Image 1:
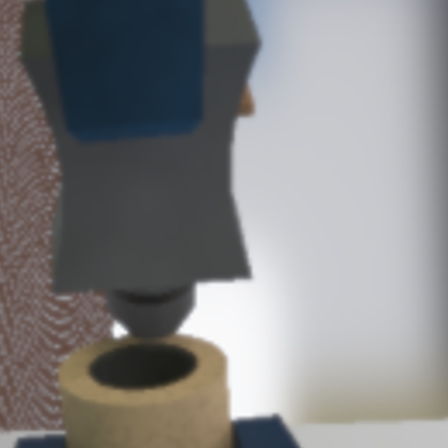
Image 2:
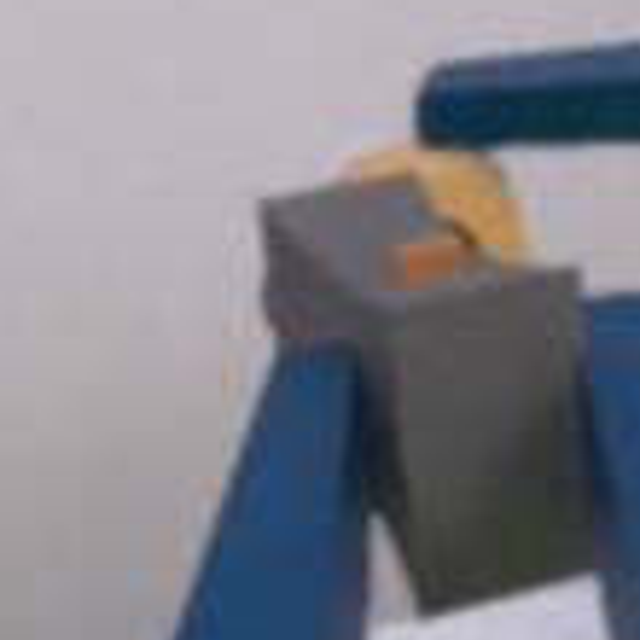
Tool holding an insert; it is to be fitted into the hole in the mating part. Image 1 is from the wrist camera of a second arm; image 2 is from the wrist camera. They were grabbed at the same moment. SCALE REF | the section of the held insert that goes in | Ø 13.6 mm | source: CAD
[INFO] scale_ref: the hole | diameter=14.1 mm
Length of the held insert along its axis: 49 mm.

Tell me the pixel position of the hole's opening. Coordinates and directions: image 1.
(143, 365)

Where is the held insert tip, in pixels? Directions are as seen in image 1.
(152, 316)

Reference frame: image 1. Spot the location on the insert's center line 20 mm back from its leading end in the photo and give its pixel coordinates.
(146, 209)

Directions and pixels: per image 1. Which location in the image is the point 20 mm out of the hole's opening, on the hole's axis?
(130, 229)

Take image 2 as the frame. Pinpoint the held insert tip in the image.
(312, 281)

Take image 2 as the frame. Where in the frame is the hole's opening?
(419, 281)

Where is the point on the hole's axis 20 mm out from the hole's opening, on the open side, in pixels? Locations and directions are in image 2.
(421, 353)

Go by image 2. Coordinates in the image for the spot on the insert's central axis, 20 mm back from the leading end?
(376, 339)

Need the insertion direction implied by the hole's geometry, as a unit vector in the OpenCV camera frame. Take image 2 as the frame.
[0.00, -0.28, 0.96]

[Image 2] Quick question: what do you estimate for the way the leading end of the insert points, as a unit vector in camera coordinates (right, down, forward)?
[-0.36, -0.21, 0.91]

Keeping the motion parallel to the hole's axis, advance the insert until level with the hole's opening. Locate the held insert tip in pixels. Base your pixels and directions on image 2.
(313, 272)

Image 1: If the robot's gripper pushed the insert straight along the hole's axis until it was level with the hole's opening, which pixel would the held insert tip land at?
(153, 333)

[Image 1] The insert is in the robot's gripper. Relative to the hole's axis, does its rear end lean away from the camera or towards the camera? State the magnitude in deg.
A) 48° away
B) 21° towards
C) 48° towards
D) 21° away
B

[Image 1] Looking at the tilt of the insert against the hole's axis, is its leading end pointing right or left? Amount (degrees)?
1° left

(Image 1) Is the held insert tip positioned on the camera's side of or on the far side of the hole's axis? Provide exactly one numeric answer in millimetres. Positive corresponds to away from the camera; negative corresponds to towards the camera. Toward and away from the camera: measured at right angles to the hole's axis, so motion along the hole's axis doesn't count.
11

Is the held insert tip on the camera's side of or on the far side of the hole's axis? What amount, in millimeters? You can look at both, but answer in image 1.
11 mm to the far side
